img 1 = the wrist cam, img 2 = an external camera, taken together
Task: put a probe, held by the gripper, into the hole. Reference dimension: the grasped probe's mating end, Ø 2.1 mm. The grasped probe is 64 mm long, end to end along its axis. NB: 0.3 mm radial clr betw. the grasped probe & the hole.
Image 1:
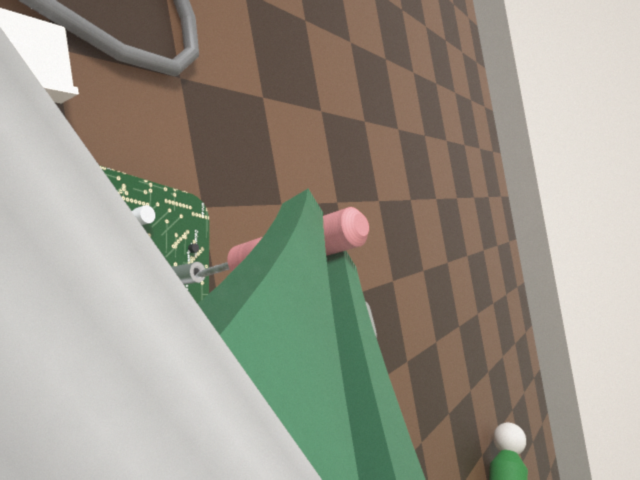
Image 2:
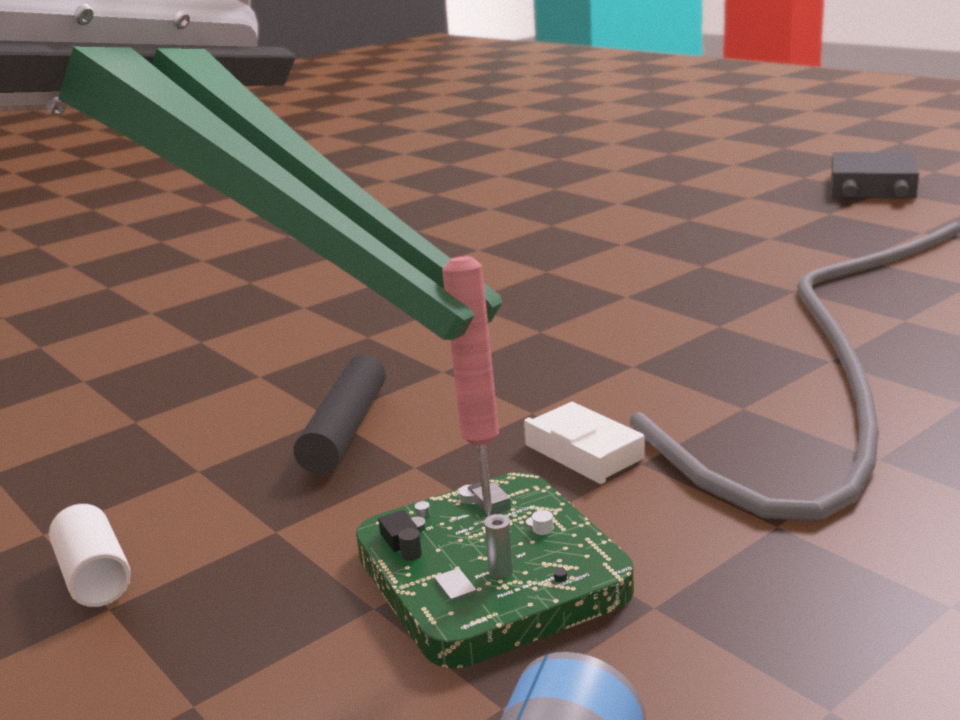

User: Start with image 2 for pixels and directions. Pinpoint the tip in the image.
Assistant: (488, 516)

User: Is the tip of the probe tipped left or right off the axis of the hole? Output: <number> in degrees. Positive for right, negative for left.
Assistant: 1

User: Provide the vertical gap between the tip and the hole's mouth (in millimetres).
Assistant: 0.9

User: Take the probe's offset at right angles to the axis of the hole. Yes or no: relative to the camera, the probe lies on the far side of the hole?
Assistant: Yes

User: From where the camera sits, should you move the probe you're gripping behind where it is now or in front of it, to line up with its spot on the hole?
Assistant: In front

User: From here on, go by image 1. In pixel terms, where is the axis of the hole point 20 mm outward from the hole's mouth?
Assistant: (247, 263)

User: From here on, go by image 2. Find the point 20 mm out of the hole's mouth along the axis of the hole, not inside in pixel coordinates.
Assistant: (491, 450)

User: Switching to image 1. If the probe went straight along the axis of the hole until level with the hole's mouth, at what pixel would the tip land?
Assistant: (193, 276)

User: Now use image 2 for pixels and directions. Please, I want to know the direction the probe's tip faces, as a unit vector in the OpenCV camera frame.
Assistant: [0.10, 0.96, 0.27]

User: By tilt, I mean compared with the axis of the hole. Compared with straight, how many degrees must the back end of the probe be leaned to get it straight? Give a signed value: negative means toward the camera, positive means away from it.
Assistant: -9°

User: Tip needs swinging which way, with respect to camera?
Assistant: Away from the camera.

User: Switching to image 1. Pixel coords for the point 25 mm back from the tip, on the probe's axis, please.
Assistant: (248, 259)

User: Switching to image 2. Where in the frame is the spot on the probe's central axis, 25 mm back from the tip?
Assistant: (478, 420)

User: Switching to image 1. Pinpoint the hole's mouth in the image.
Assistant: (197, 272)

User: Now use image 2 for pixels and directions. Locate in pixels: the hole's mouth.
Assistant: (497, 521)

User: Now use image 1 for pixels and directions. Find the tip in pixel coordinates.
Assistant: (195, 275)

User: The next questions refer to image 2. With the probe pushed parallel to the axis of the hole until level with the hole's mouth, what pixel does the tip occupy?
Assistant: (489, 519)

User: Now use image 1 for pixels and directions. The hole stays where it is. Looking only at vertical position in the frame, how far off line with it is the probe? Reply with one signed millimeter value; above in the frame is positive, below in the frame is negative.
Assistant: -1.0 mm

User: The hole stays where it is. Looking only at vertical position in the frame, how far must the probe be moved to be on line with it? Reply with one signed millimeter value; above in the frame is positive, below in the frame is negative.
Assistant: +1.0 mm
